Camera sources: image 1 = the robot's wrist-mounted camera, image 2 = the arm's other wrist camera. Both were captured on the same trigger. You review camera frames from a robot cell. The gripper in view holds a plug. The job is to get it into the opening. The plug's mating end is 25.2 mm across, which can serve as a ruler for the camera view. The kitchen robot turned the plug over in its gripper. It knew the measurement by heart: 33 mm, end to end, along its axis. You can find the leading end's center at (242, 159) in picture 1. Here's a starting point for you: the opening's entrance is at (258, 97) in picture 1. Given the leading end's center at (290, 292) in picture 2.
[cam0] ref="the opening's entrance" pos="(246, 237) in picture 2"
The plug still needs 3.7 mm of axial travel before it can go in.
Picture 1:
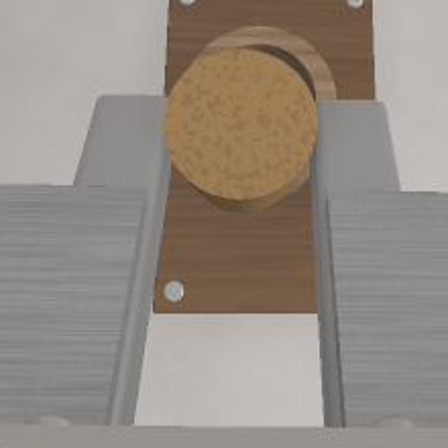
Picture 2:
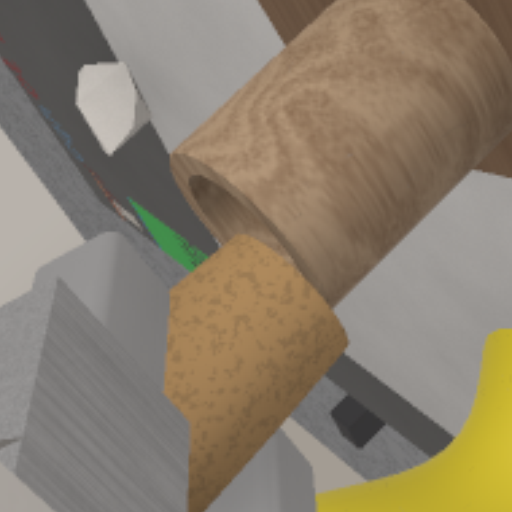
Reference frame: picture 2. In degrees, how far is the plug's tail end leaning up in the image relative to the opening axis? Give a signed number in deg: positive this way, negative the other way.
0
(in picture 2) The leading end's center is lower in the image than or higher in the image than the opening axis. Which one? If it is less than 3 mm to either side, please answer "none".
lower
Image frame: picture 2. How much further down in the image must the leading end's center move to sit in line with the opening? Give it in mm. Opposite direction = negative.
-10.5
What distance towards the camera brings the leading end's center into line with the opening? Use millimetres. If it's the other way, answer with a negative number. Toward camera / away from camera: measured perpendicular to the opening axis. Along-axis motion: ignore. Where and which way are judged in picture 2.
-11.1
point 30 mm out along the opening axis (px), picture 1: (260, 52)
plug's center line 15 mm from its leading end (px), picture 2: (217, 364)
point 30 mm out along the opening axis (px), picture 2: (107, 371)
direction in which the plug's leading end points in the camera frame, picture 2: [0.70, -0.69, 0.18]
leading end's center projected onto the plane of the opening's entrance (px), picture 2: (308, 274)
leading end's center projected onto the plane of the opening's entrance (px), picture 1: (243, 163)
